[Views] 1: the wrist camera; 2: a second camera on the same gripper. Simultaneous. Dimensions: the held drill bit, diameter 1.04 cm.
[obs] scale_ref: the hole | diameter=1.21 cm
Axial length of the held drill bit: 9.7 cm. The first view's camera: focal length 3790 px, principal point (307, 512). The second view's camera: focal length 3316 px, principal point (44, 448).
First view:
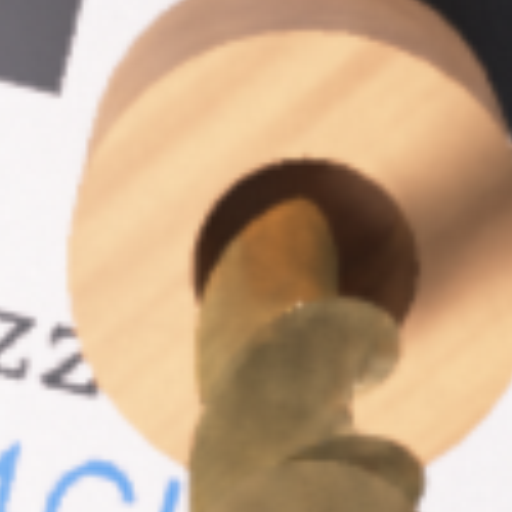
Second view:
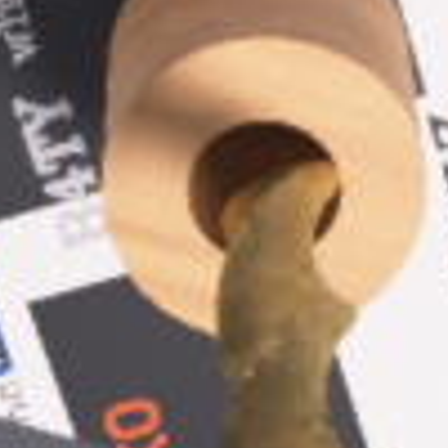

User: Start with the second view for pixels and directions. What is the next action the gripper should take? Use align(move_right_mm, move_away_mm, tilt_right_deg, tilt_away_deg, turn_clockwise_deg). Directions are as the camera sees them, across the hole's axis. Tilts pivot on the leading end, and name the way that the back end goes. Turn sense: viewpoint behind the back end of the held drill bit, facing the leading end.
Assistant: align(-1.2, 0.0, 0, 0, 0)

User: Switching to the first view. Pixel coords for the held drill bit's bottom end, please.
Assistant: (294, 294)

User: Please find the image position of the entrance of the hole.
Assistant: (305, 269)

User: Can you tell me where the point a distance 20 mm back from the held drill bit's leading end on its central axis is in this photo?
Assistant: (300, 382)

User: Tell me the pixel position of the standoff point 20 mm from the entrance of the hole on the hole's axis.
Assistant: (312, 355)

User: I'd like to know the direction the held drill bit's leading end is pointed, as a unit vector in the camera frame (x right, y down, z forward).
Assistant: [-0.02, -0.27, 0.96]

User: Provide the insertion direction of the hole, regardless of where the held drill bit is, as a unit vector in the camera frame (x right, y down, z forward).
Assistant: [-0.02, -0.27, 0.96]

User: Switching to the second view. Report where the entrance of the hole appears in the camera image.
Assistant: (264, 192)

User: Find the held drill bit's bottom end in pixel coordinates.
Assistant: (279, 199)

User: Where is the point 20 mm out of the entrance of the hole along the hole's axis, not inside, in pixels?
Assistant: (269, 298)

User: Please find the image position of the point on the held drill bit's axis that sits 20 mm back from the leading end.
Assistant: (286, 307)

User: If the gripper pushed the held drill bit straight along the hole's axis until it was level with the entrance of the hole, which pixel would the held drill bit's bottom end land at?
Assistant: (279, 192)

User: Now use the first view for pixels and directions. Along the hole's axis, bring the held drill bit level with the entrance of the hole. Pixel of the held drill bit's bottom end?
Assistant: (294, 288)

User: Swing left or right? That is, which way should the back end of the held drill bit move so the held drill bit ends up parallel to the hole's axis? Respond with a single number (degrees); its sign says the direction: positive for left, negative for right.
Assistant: 0

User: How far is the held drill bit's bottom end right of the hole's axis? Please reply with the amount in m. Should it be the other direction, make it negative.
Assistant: -0.0006
